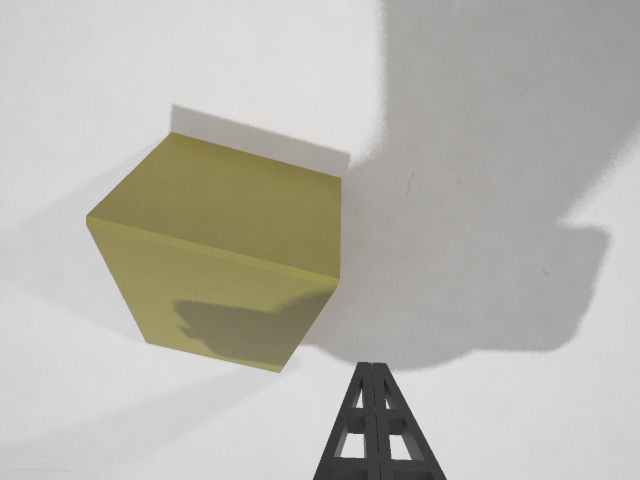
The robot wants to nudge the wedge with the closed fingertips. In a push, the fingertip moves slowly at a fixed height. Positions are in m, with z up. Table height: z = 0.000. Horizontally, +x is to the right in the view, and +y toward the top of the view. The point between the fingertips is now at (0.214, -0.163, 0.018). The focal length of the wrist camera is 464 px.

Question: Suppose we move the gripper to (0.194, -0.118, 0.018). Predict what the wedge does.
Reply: It slides, and turns counterclockwise by about 25° (seen from above).
